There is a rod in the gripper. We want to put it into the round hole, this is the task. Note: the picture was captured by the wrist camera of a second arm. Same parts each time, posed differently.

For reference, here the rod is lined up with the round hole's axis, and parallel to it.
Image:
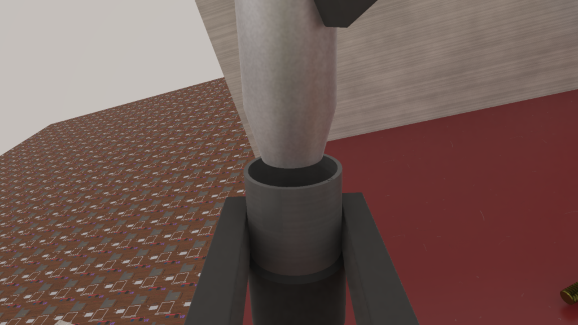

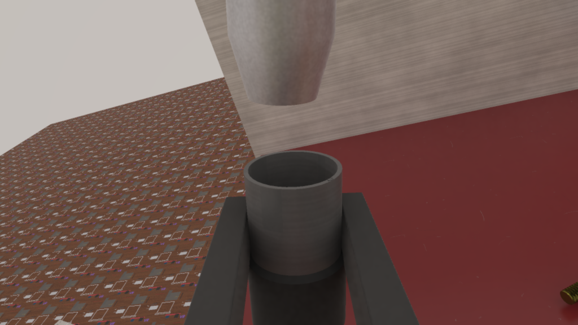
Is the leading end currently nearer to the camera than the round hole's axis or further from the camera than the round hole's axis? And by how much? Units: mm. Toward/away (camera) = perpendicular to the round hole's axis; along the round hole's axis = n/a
7 mm nearer

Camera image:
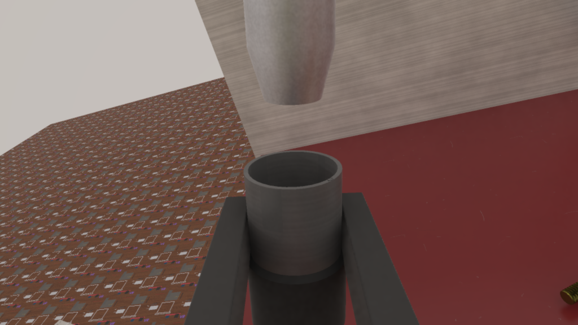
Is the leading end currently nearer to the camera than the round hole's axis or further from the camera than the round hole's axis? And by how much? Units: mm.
12 mm further

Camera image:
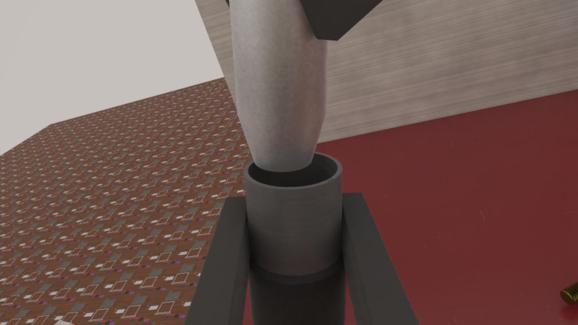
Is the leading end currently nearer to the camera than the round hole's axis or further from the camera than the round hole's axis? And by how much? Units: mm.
5 mm further

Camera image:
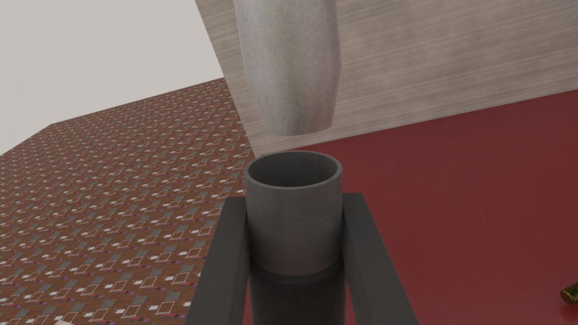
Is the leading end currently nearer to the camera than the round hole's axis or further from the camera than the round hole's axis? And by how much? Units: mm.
3 mm nearer

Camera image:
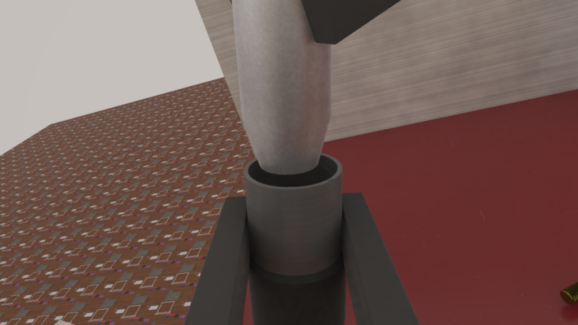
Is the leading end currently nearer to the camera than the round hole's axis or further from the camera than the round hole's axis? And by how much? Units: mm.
3 mm further

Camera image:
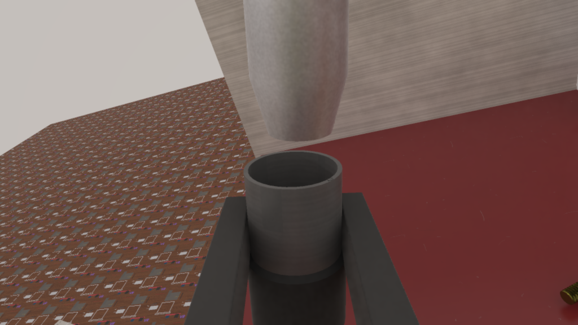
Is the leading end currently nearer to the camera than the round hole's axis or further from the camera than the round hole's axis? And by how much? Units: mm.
3 mm nearer

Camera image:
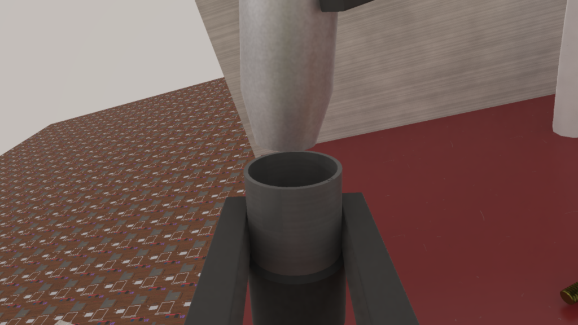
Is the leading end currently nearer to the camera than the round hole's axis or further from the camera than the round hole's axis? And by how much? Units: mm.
2 mm further
